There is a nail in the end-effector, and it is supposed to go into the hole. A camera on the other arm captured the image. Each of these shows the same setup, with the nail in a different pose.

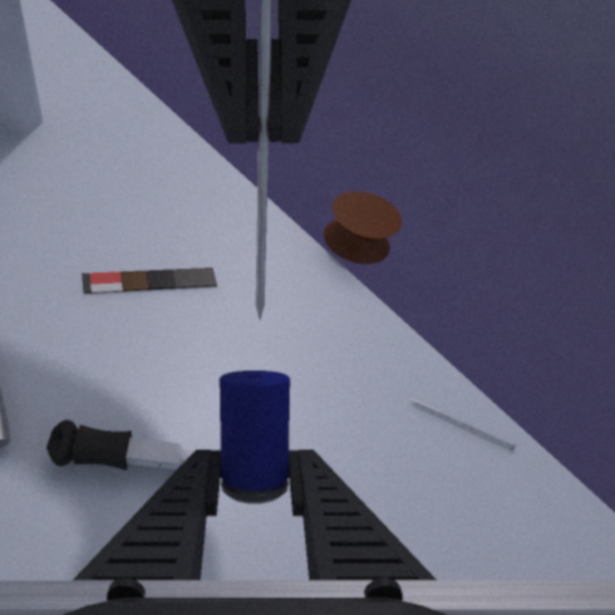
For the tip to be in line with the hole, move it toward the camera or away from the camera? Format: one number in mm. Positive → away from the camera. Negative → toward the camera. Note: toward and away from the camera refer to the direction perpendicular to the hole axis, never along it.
0.0

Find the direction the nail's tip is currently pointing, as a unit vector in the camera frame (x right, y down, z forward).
[-0.02, 0.95, 0.32]

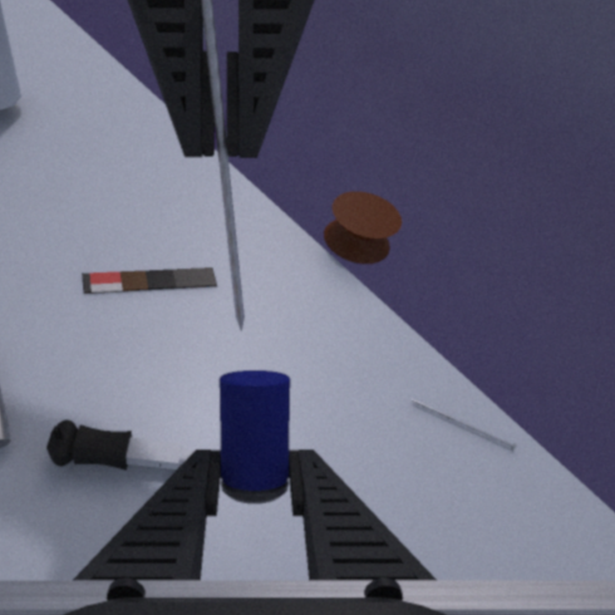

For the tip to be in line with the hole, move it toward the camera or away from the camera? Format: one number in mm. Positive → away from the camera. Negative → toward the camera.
-0.1

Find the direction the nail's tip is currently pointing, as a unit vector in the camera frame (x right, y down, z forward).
[0.10, 0.95, 0.29]

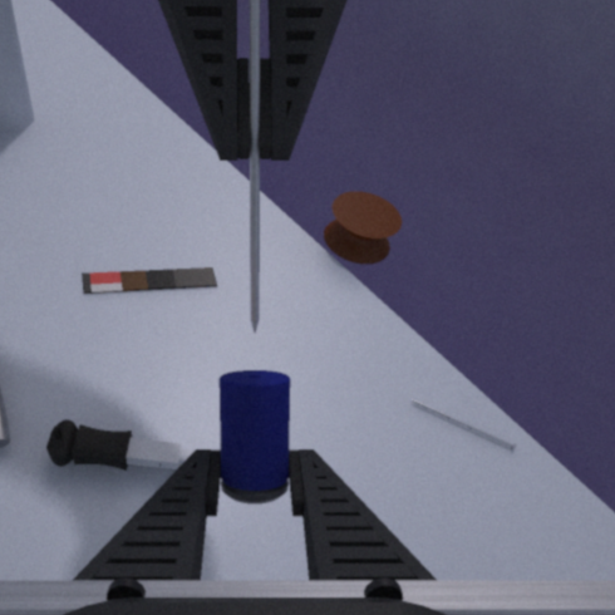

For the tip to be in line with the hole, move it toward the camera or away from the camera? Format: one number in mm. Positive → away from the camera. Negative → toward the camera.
0.0

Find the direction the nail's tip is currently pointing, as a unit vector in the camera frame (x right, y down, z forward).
[0.00, 0.96, 0.27]
